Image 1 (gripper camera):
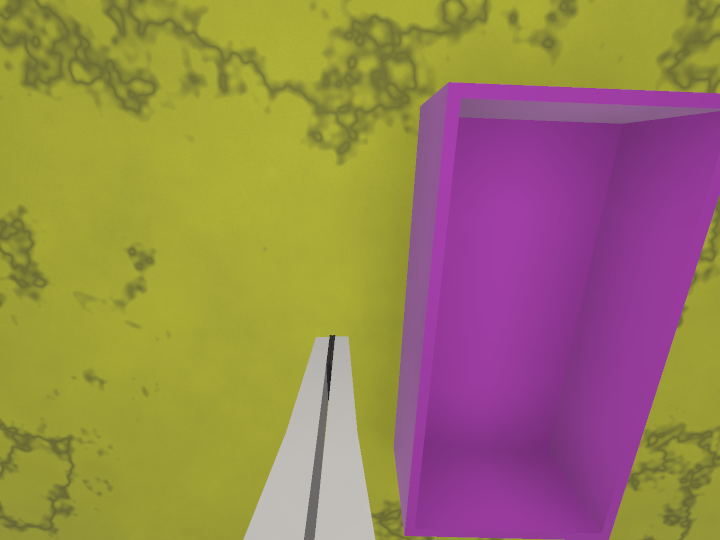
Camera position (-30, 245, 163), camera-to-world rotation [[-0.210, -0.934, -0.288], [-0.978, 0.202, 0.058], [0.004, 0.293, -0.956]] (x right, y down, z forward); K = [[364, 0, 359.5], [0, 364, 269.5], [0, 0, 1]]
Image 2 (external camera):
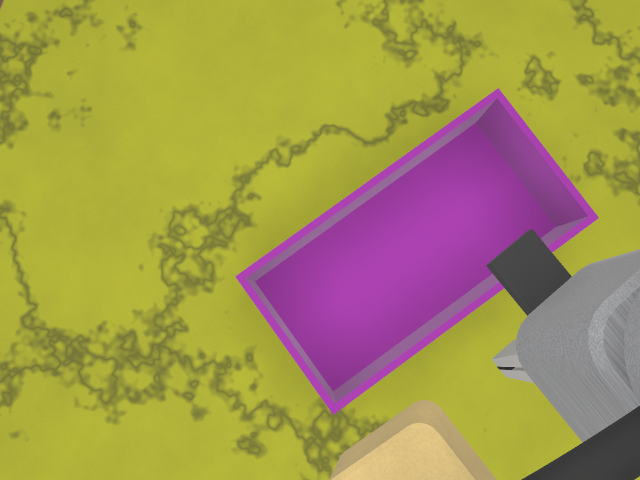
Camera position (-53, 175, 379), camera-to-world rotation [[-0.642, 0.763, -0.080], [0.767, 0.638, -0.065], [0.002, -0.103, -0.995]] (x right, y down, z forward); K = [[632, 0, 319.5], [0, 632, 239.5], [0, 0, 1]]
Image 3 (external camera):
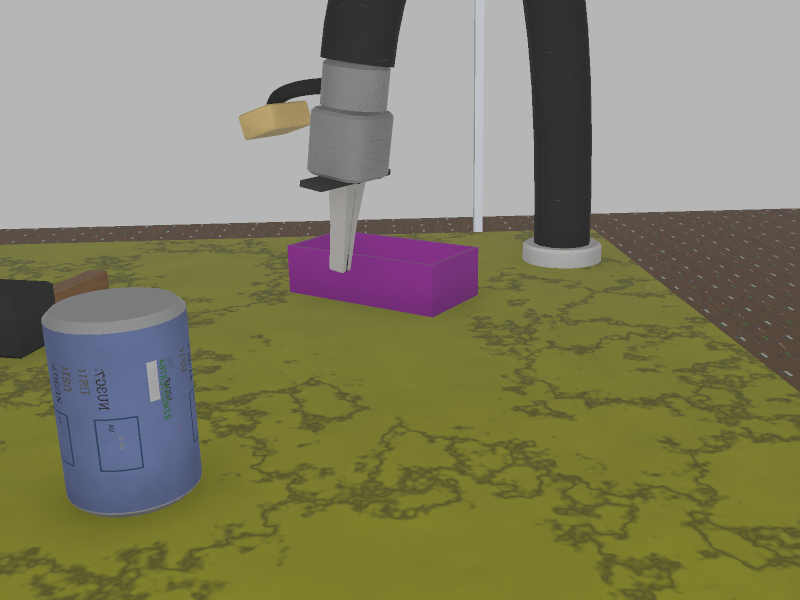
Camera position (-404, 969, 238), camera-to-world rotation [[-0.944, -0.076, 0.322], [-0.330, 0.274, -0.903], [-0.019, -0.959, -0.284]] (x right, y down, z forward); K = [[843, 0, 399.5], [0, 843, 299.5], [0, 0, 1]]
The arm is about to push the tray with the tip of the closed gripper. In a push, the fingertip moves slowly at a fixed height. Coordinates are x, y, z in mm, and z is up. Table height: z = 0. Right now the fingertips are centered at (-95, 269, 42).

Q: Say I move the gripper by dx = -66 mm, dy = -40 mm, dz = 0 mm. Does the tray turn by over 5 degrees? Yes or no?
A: Yes

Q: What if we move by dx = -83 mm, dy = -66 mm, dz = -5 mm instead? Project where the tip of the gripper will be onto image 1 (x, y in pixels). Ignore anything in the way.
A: (523, 480)

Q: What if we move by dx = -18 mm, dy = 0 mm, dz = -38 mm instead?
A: (346, 343)

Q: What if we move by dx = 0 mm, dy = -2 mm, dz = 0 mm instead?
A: (339, 350)

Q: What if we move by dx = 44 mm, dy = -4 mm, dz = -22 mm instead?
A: (321, 224)

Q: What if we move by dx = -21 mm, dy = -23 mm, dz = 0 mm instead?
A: (404, 387)

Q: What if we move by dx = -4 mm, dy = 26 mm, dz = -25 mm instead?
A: (283, 342)
